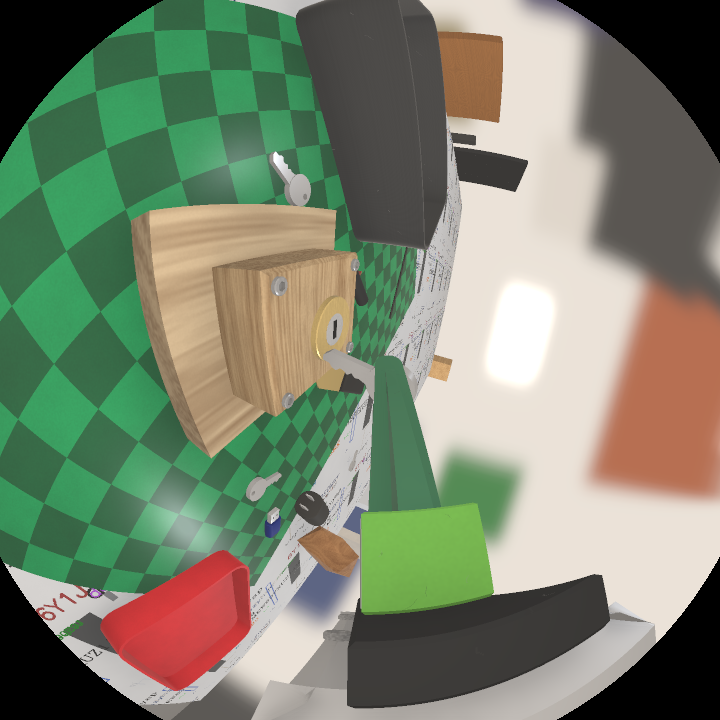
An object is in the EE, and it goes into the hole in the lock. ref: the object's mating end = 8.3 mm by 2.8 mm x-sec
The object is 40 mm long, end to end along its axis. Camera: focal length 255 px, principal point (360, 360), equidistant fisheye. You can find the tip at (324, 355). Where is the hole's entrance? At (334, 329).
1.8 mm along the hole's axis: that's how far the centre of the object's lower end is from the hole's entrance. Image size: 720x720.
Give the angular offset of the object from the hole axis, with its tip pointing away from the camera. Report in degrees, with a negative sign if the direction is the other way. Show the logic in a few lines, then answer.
Tip at (324, 355)
30 mm back along its center line: (391, 386)
If it were straight, that would be at (394, 376)
The difference has a component of 1.3 px farther from the camera
At about 0.55 px/mm, that's 1.3 / 0.55 = 2.4 mm
Its rear end leans asin(2.4 / 30) = 5° that way, so its tip points closer to the camera
=> -5

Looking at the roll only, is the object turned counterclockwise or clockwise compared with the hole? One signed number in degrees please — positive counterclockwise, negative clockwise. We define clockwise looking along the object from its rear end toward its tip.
3

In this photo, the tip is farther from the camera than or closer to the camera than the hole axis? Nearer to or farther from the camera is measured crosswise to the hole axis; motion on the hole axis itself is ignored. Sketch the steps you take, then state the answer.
Tip at (324, 355), hole at (334, 329)
Gap along the axis ≈ 1.8 mm
Pushed straight in, it lands at (321, 354)
Its miss has a component of 6.4 px closer to the camera
Scale that way ≈ 1.09 px/mm
Offset = 6.4 / 1.09 = 5.9 mm
=> Closer

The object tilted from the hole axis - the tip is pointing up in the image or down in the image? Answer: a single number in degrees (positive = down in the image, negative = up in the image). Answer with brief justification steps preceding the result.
Tip at (324, 355)
30 mm back along its center line: (391, 386)
If it were straight, that would be at (394, 376)
The difference has a component of 10.9 px down in the image
At about 2.66 px/mm, that's 10.9 / 2.66 = 4.1 mm
Its rear end leans asin(4.1 / 30) = 8° that way, so its tip points up in the image
=> -8
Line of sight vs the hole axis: 63 degrees
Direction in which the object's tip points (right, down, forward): [-0.88, -0.40, 0.25]
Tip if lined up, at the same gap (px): (338, 330)
